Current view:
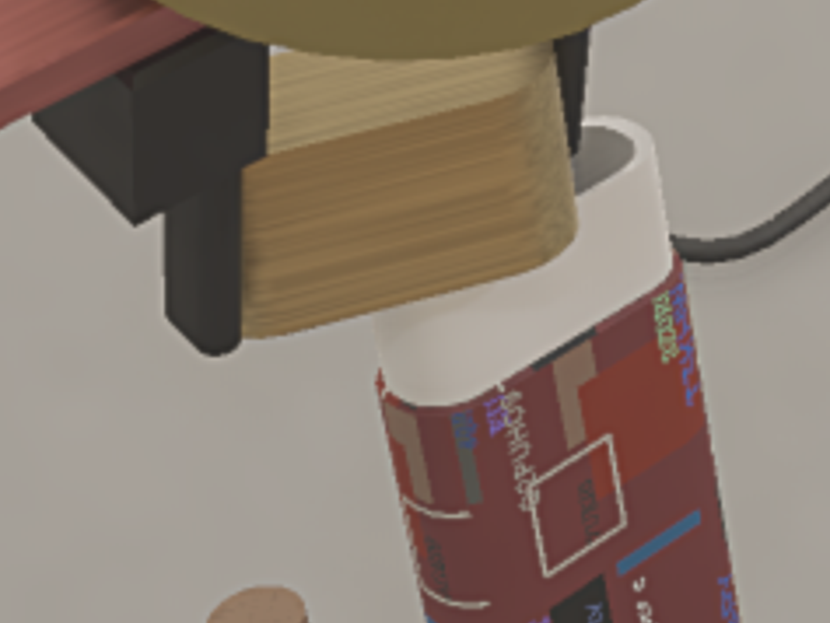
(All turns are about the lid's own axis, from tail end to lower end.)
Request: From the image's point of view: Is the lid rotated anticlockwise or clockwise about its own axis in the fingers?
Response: clockwise
